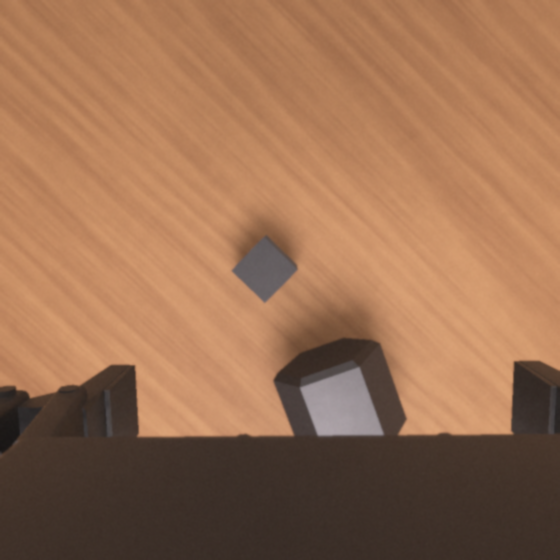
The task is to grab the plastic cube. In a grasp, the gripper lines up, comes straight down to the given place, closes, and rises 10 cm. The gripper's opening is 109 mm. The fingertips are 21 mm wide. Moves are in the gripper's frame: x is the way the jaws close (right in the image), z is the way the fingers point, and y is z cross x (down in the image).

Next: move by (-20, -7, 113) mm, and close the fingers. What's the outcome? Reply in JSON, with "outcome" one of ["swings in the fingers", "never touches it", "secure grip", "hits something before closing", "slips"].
{"outcome": "slips"}

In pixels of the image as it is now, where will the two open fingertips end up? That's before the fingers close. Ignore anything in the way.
(163, 306) and (378, 303)

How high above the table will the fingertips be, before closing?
11 mm
